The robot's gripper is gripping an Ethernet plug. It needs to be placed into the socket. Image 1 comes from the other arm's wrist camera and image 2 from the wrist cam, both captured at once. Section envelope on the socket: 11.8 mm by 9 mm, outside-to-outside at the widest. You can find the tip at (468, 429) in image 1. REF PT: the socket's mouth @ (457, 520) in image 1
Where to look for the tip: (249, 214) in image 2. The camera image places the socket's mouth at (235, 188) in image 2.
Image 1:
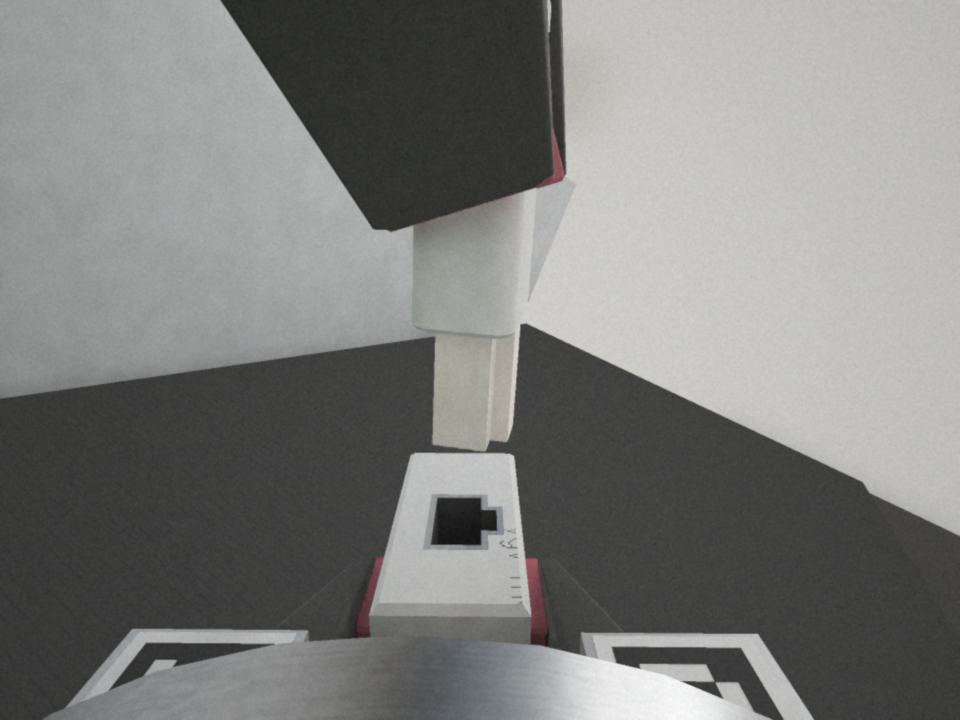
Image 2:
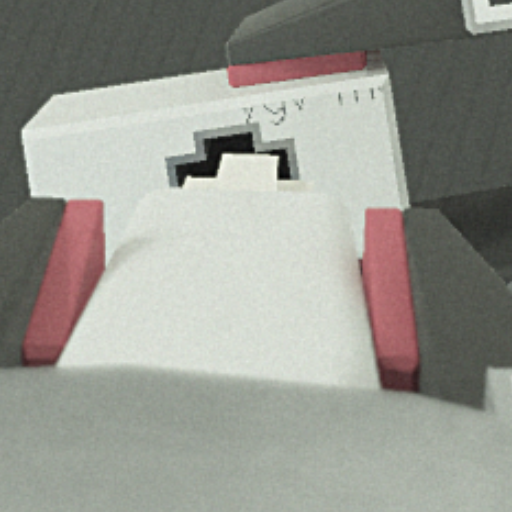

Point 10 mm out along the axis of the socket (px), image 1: (457, 457)
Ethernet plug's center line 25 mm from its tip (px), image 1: (477, 235)
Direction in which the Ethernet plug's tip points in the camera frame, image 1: [-0.05, 0.95, 0.32]
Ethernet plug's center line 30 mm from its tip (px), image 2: (232, 329)
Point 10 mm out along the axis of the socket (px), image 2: (230, 218)
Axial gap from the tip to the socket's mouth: 15.3 mm
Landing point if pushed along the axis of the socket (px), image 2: (254, 170)
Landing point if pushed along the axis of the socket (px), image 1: (468, 529)
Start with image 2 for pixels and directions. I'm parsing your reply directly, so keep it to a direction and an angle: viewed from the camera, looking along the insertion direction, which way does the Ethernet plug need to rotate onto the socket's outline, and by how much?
counterclockwise 10°
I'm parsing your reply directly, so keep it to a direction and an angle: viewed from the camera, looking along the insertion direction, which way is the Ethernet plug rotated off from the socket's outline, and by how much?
clockwise 10°
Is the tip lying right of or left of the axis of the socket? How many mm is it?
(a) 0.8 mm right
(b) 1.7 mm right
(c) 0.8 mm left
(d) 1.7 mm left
b
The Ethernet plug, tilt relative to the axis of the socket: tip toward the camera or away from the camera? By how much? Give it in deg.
Away, 3°
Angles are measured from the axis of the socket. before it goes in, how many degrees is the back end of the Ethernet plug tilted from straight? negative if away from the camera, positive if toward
+3°
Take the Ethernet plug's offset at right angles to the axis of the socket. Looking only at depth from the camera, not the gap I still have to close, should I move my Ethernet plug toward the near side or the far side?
Toward the far side.
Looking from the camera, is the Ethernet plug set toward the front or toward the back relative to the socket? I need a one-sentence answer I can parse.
It is set toward the front.
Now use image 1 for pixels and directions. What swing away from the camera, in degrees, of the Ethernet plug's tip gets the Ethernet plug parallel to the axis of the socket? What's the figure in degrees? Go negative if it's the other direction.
-1
